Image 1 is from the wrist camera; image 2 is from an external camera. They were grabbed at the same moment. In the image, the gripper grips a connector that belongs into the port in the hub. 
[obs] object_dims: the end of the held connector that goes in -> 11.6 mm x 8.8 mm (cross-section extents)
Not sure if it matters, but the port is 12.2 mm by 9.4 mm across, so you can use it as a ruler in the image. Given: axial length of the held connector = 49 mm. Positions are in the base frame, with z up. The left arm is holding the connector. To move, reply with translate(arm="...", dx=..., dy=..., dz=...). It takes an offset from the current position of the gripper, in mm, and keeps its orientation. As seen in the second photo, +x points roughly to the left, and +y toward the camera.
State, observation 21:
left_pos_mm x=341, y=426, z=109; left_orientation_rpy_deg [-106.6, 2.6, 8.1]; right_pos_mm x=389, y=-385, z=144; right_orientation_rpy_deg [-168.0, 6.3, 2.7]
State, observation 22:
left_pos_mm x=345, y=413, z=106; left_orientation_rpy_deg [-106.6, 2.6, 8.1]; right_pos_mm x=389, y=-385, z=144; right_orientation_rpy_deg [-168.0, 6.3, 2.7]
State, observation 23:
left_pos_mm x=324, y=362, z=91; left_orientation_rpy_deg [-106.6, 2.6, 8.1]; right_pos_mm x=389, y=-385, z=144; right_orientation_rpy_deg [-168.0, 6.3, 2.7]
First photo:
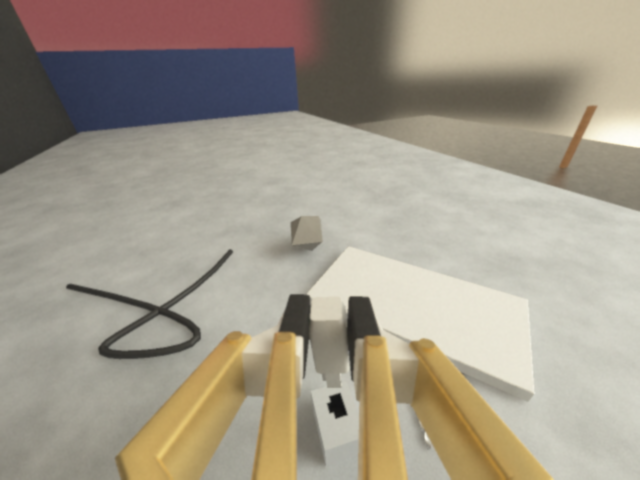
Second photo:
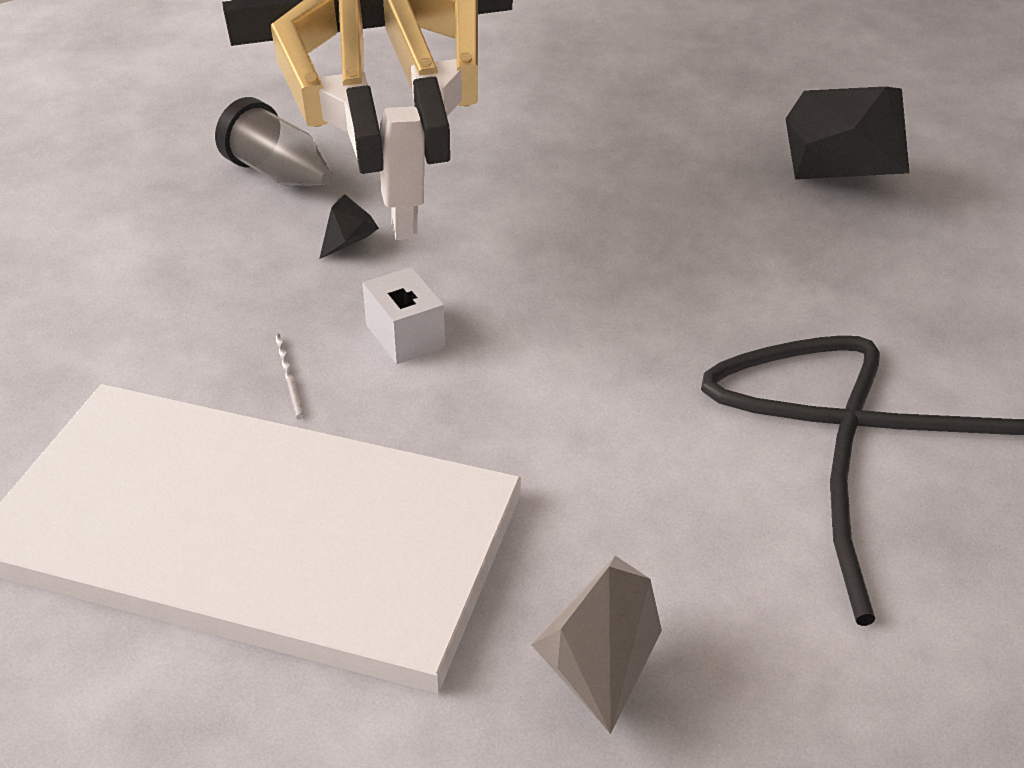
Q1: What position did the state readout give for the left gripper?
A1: x=324, y=362, z=91
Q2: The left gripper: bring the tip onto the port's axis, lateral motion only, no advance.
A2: translate(arm="left", dx=2, dy=1, dz=0)
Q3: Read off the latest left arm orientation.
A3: [-106.6, 2.6, 8.1]
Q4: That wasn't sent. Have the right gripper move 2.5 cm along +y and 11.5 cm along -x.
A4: translate(arm="right", dx=-115, dy=25, dz=0)
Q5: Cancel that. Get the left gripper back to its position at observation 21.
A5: translate(arm="left", dx=17, dy=64, dz=18)
